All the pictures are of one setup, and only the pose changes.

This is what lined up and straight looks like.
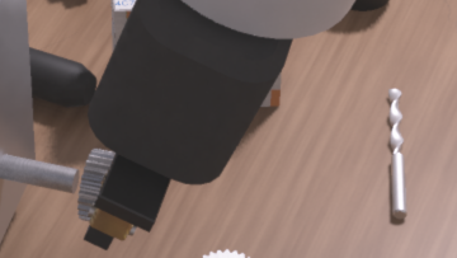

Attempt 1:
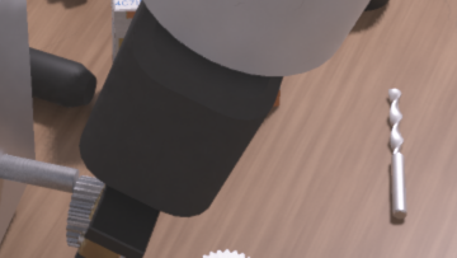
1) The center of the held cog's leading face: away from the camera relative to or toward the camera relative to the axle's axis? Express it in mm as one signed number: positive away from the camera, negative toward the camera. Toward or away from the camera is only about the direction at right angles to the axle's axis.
7.1

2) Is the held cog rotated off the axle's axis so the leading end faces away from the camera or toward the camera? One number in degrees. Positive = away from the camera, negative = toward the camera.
-1
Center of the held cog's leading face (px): [75, 210]

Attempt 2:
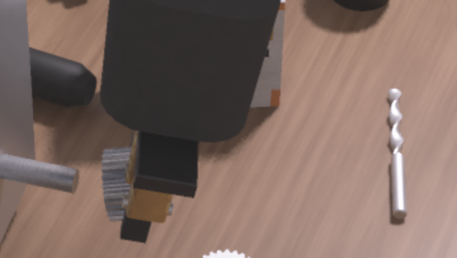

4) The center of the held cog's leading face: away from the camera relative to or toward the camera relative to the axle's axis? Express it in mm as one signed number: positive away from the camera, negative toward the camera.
-2.3

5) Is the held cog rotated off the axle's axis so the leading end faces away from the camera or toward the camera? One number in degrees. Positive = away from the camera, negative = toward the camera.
-2
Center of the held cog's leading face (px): [108, 185]

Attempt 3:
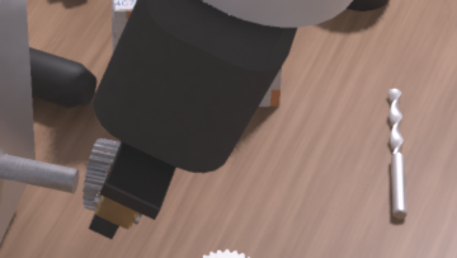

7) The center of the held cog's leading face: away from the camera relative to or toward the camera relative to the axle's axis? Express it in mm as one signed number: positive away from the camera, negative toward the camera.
3.6

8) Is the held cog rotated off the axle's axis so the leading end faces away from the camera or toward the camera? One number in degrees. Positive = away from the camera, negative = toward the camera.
0
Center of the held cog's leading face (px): [93, 173]

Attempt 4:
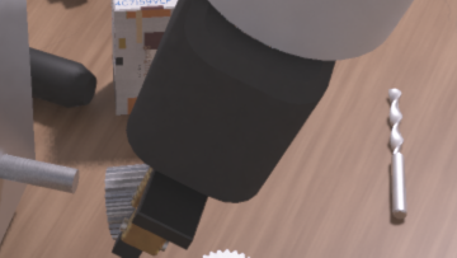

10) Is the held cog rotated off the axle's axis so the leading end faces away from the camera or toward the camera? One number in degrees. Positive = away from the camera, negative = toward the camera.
-3
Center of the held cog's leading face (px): [110, 203]

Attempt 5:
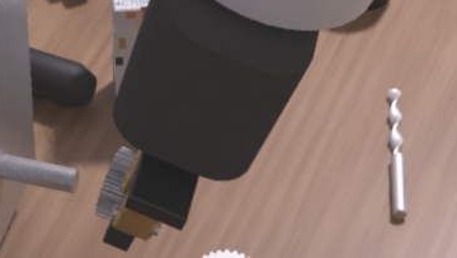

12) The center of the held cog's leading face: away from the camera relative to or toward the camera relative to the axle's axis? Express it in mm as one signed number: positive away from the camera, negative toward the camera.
-3.1

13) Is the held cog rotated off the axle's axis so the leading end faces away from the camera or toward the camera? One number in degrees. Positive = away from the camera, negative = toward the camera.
-3
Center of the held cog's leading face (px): [109, 181]

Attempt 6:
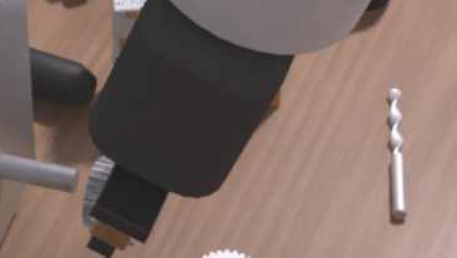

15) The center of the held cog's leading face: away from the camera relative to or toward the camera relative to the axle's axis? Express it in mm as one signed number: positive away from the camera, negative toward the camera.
-2.5

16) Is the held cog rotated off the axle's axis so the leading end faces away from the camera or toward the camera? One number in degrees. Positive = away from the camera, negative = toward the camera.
2
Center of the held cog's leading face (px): [94, 191]

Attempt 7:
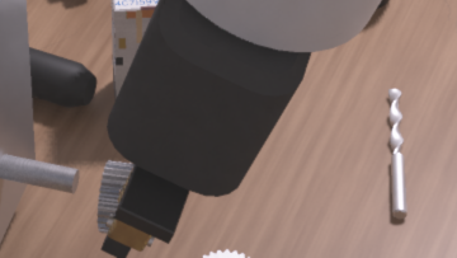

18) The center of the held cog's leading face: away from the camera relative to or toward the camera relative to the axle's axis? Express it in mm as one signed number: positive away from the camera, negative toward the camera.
5.4

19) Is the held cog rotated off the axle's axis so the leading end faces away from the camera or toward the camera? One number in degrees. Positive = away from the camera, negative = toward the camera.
-3
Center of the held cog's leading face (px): [104, 196]
